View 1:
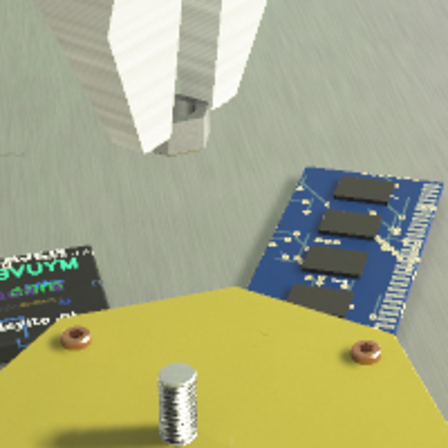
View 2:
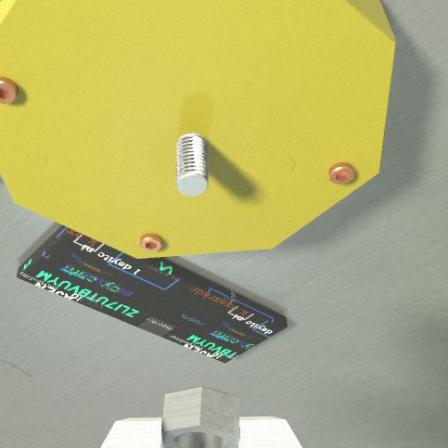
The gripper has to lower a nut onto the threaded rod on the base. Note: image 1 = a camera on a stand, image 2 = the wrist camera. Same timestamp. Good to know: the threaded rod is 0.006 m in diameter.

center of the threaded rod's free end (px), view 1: (177, 373)
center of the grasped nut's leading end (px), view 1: (173, 141)
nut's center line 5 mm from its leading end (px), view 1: (173, 109)
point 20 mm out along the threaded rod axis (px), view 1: (174, 259)
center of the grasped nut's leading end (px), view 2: (202, 402)
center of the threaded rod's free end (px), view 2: (192, 185)
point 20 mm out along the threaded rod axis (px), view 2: (192, 278)
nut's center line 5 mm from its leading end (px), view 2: (200, 440)
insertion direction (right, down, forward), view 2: [-0.01, -0.71, 0.71]
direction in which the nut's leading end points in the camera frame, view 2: [0.06, -0.74, 0.67]
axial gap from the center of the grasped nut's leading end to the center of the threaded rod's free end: 40.8 mm
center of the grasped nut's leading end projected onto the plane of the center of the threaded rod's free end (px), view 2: (199, 180)
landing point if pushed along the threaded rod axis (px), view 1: (178, 381)
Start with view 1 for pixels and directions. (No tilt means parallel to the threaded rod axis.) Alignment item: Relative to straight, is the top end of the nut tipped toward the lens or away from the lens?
The top end is tipped 5° away from the lens.
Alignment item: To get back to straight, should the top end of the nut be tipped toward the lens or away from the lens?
The top end should be tipped 5° toward the lens.
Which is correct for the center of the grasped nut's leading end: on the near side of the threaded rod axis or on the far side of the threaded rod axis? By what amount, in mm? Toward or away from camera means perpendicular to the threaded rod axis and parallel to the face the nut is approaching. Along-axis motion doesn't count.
1.9 mm to the near side
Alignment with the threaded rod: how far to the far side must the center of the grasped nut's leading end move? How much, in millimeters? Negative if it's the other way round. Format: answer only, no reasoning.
+1.9
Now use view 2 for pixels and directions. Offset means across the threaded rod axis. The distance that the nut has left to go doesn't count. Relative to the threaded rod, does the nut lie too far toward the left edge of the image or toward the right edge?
It lies too far toward the right edge.
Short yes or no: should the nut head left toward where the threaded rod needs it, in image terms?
Yes
